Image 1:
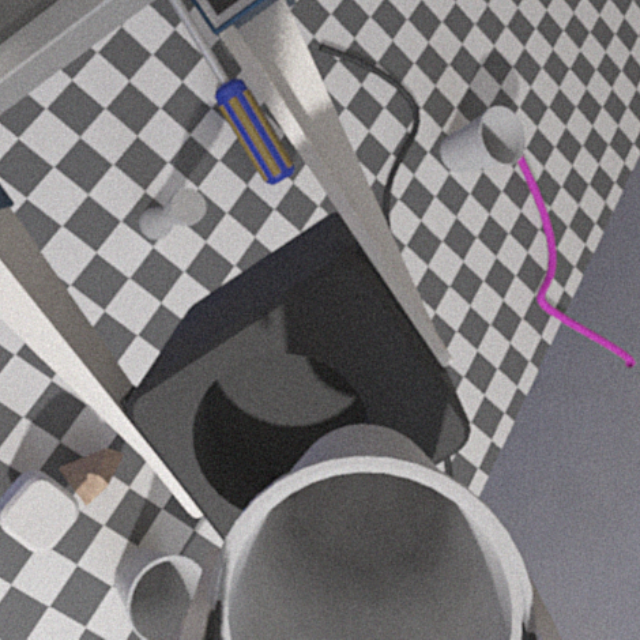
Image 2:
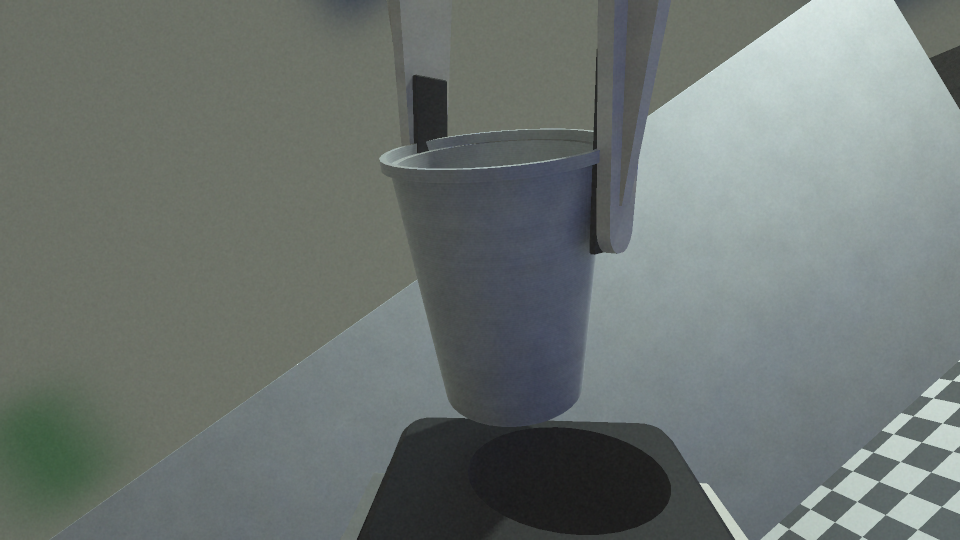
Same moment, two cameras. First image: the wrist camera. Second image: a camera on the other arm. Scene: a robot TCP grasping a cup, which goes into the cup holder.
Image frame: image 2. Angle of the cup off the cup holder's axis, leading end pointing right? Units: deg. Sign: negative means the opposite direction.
4

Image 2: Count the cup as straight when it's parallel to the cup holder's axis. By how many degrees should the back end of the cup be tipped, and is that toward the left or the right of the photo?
4°, toward the right.

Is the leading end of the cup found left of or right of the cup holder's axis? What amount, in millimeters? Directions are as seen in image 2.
left, 11 mm

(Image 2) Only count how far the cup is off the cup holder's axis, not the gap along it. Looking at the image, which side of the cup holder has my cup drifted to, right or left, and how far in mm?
Left, 11 mm

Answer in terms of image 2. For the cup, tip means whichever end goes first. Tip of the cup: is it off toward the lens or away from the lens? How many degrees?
Away from the lens, 12°

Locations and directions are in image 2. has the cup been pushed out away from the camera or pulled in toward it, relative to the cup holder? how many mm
pushed out away from the camera, 15 mm

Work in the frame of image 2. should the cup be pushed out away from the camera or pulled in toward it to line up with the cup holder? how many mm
pulled in toward the camera, 15 mm

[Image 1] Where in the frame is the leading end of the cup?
[365, 498]

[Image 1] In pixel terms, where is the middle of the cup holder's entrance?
[281, 438]

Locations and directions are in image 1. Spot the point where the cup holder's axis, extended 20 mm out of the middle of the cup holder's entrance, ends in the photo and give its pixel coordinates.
[275, 487]

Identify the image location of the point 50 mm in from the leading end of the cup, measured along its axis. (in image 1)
[368, 617]

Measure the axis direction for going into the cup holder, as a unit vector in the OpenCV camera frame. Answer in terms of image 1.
[0.02, -0.22, 0.97]

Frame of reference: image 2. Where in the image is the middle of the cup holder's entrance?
[566, 471]

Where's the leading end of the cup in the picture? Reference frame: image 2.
[513, 384]

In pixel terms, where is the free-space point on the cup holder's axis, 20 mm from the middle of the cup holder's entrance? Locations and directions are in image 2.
[570, 371]

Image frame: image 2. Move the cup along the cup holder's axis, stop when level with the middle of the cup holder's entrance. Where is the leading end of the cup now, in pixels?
[512, 433]

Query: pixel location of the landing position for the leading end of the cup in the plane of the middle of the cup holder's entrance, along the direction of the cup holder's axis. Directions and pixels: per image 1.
[362, 470]

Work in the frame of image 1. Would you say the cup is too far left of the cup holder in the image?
No

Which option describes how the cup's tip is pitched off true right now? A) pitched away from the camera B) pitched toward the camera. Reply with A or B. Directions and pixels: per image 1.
A

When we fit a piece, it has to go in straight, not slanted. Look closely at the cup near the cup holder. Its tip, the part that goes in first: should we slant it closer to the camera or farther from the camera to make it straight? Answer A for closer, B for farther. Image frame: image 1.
A
